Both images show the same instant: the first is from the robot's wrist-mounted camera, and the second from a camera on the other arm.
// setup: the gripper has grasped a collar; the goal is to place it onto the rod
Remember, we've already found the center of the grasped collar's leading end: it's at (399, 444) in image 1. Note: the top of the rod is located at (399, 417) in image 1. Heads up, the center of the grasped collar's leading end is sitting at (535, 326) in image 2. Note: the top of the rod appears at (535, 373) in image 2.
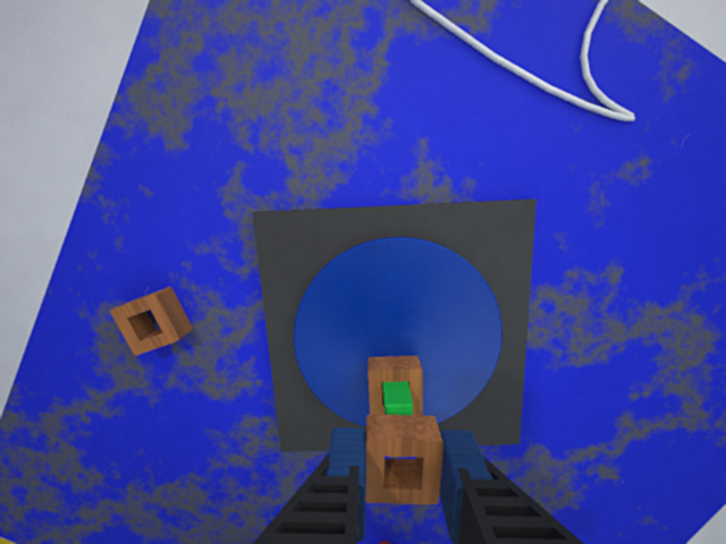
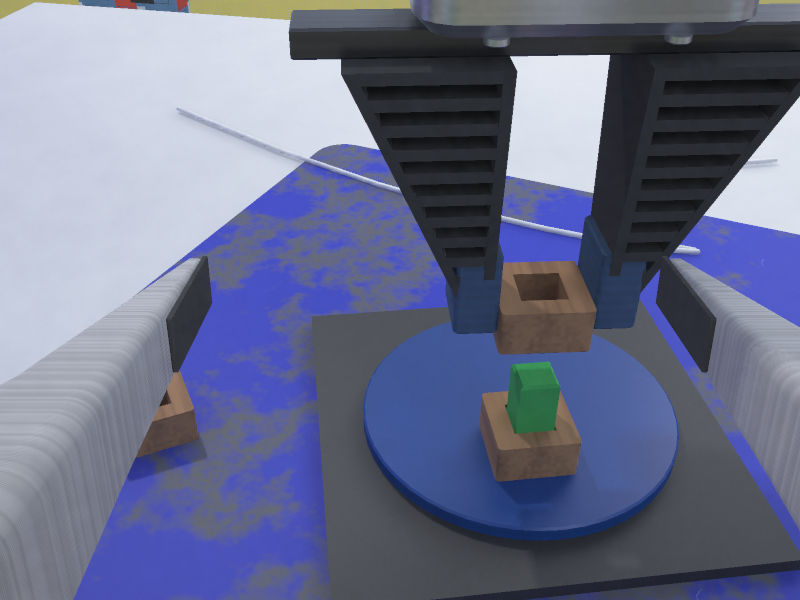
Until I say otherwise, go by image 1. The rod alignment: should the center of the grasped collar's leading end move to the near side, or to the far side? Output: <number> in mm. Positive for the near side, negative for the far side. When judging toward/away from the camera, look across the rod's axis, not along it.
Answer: -1.1

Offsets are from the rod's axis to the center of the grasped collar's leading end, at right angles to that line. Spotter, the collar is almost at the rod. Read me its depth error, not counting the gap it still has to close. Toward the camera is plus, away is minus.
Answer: +1.1 mm

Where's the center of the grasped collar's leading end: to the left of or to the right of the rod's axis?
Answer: left

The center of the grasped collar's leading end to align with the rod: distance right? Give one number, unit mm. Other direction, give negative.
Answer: 1.2
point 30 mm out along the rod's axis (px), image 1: (409, 485)
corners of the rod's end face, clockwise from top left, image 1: (387, 407), (410, 406), (411, 427), (387, 428)
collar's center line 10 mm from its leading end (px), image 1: (402, 468)
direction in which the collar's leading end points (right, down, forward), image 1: [0.01, -0.23, 0.97]
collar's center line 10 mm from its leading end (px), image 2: (539, 292)
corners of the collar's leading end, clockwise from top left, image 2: (484, 301), (569, 299), (590, 352), (498, 355)
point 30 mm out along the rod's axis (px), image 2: (548, 276)
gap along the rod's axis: 14.7 mm
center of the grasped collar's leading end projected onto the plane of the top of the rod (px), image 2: (529, 371)
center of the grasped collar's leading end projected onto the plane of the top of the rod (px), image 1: (395, 415)

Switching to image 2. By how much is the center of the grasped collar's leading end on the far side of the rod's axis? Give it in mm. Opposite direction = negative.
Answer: 0.5
